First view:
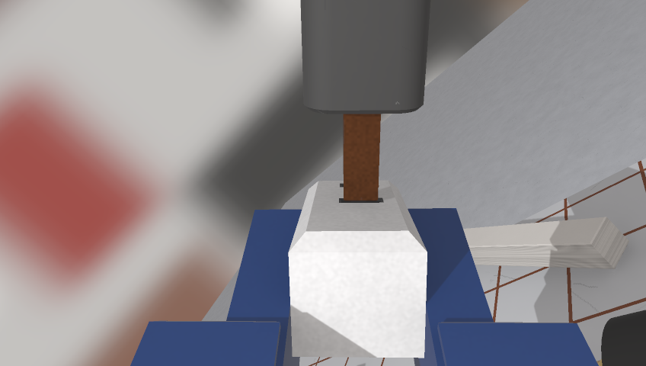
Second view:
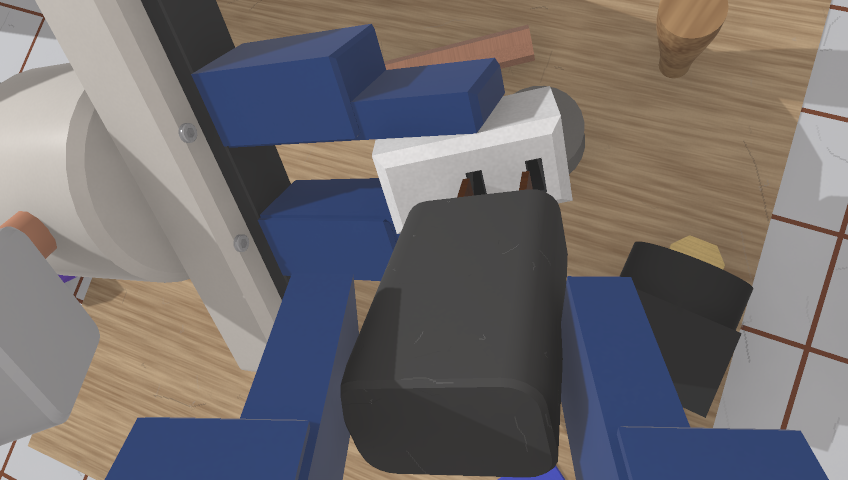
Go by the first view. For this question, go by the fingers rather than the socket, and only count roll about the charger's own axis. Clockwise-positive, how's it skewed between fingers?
-14°
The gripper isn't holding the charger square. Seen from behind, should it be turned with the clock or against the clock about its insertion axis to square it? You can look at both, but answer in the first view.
It should be turned with the clock.
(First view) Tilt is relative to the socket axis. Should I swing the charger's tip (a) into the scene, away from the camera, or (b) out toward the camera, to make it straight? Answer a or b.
b
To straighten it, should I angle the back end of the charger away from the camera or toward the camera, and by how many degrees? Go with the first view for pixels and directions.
Away from the camera, 10 degrees
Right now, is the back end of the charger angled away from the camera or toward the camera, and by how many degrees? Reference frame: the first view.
Toward the camera, 10 degrees
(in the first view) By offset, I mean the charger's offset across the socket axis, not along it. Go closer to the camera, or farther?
Farther.
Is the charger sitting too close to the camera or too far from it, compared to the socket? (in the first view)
Too close
